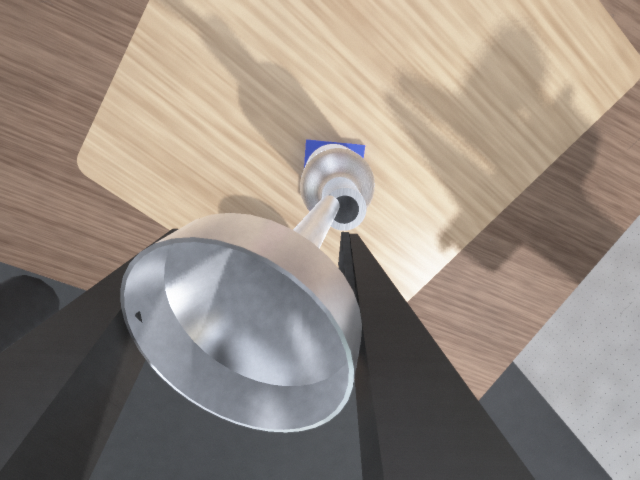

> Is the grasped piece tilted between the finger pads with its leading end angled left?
no
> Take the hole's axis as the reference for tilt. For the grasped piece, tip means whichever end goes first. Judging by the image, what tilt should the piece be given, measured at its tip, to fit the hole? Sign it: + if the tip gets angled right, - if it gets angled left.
-14.8°
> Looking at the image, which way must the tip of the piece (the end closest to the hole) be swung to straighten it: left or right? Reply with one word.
left
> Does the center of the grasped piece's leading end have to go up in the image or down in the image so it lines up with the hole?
down
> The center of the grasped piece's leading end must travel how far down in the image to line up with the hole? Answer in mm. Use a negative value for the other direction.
3.1
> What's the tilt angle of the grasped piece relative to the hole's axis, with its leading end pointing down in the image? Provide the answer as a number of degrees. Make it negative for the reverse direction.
-5.5
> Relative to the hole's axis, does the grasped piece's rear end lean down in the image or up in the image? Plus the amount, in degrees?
down, 5.5°
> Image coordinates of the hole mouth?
(344, 209)
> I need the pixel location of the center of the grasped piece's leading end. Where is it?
(329, 205)
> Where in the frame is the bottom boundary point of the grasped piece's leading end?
(329, 214)
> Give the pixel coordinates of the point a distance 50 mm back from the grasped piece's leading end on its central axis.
(287, 266)
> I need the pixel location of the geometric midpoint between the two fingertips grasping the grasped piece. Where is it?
(268, 245)
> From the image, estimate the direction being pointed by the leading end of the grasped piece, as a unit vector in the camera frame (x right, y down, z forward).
[0.25, -0.43, 0.86]
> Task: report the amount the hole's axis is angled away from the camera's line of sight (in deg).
15.6°
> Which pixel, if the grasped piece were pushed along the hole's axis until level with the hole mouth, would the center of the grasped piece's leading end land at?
(329, 203)
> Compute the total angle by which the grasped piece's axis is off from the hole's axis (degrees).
15.9°
